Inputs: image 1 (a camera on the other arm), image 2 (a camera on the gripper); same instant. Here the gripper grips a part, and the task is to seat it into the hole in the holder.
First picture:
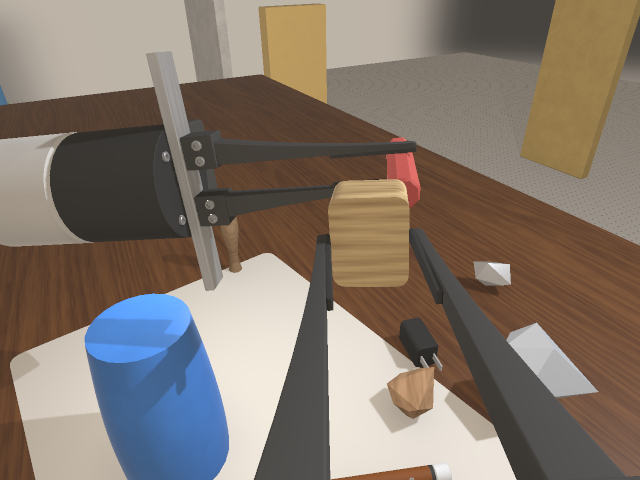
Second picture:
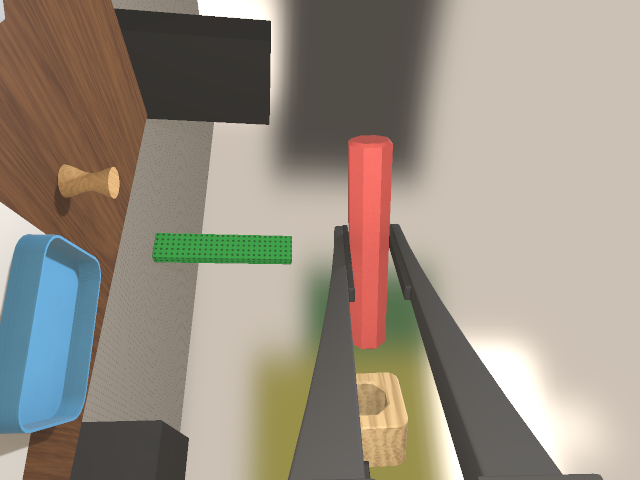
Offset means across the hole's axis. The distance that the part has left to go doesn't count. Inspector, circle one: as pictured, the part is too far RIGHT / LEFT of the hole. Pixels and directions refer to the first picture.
Right
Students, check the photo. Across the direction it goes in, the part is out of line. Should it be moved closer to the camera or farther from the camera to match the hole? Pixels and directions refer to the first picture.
Farther
